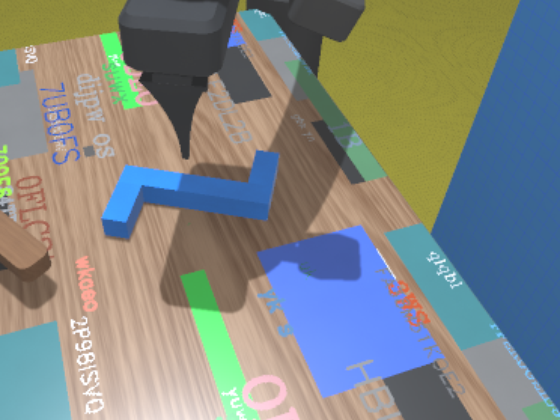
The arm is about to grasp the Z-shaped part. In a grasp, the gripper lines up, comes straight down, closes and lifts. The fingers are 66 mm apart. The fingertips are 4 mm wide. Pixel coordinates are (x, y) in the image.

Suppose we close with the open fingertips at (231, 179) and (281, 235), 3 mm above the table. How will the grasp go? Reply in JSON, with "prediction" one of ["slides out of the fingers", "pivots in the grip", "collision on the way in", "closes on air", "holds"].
{"prediction": "holds"}
